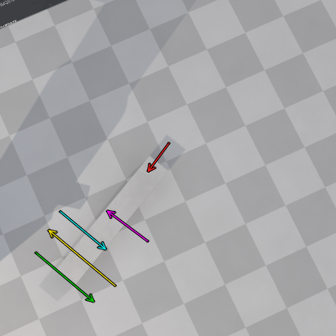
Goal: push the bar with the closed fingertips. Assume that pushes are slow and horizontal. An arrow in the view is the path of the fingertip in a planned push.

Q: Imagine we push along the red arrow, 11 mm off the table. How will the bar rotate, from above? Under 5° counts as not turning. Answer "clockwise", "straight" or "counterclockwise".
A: straight

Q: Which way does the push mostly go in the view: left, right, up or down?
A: down

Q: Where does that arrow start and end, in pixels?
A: From (168, 143) to (148, 171)
